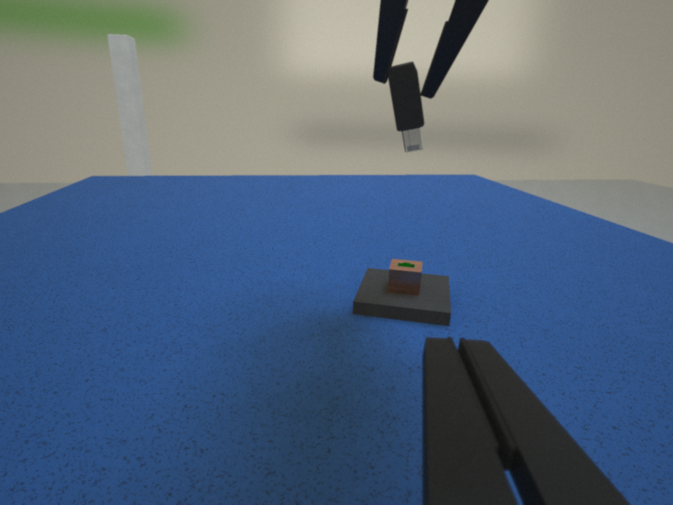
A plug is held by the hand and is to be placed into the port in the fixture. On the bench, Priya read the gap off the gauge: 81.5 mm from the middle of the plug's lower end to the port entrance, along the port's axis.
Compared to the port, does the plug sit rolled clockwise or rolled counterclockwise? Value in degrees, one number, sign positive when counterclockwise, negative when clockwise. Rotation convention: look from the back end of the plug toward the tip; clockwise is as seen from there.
0
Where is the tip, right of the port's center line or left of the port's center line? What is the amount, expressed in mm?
0.9 mm left
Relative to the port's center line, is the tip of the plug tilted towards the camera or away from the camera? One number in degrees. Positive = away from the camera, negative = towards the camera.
+11
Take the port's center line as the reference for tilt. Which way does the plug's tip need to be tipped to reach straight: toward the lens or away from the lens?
Toward the lens, by 11°.
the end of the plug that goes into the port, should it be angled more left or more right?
left
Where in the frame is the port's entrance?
(406, 265)
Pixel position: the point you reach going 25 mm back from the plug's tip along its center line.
(408, 111)
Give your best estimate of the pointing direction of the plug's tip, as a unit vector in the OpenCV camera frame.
[0.23, 0.86, 0.45]
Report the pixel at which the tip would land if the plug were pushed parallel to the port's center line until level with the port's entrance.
(404, 265)
